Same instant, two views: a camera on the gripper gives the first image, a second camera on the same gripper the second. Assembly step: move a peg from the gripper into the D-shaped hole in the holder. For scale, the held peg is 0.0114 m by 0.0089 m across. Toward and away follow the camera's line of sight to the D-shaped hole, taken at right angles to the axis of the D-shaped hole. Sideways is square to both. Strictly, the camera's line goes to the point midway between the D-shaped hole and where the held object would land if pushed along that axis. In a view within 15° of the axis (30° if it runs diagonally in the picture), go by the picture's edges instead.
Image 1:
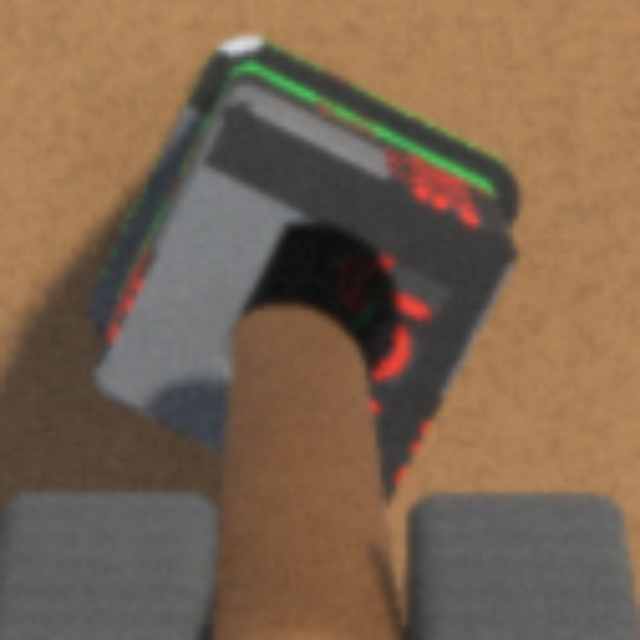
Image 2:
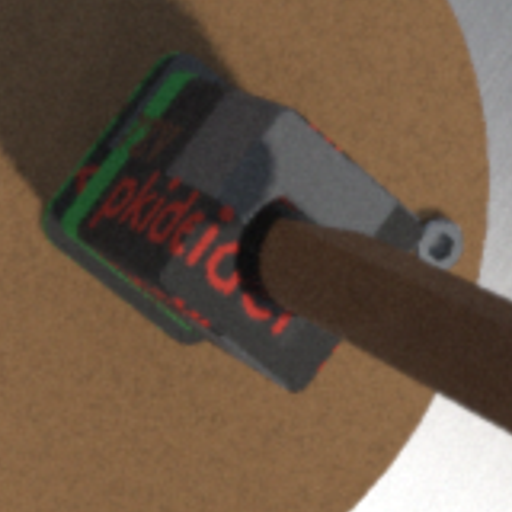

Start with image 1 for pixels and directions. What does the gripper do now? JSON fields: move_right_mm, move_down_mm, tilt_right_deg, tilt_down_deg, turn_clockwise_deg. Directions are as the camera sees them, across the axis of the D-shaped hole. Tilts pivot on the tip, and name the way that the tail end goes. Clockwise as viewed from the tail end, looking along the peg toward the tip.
{"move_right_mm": 1.5, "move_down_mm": -3.3, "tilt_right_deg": -1, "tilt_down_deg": 0, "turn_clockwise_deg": 27}
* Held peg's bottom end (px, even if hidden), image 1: (282, 387)
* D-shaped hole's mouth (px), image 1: (304, 315)
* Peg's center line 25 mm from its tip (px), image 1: (283, 473)
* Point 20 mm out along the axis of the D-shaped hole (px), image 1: (304, 371)
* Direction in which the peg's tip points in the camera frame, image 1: [-0.02, -0.22, 0.98]
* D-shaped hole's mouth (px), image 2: (293, 254)
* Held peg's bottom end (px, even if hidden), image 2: (309, 255)
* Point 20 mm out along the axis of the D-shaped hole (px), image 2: (390, 301)
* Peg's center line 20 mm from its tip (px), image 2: (412, 306)
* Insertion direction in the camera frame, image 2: [-0.28, -0.28, 0.92]
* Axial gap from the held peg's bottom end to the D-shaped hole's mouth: 9 mm
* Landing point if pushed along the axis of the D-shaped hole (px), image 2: (269, 236)
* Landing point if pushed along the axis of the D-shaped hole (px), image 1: (283, 362)
